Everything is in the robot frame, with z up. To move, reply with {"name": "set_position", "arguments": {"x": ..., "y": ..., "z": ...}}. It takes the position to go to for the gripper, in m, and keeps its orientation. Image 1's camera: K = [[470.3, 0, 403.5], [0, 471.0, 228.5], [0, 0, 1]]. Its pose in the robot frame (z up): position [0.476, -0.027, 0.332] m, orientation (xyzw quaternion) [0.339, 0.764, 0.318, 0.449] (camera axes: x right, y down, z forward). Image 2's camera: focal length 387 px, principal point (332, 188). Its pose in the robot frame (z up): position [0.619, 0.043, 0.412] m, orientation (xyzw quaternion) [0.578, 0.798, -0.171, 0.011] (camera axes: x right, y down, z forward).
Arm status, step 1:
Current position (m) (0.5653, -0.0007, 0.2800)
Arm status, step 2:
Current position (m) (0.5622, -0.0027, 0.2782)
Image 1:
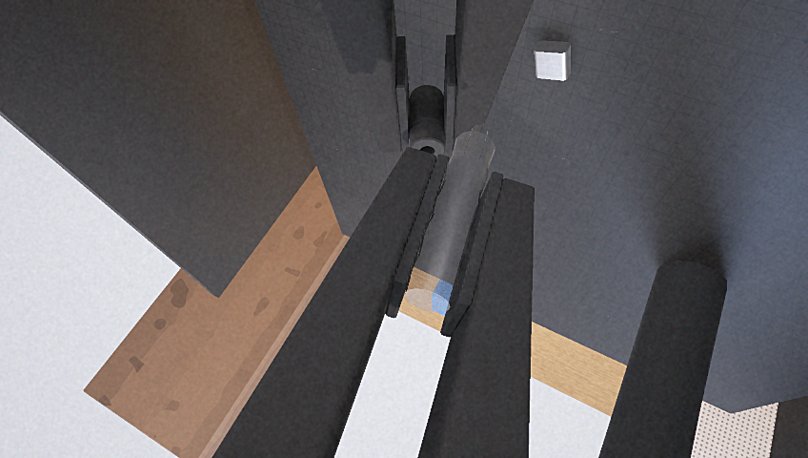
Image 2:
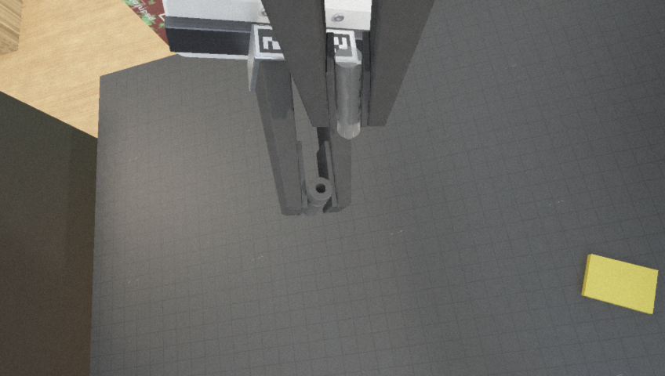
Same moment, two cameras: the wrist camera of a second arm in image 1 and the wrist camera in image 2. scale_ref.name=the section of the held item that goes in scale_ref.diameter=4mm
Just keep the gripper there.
{"name": "set_position", "arguments": {"x": 0.5622, "y": -0.0027, "z": 0.2782}}
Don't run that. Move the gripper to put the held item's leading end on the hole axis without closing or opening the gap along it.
{"name": "set_position", "arguments": {"x": 0.5843, "y": -0.0032, "z": 0.2853}}
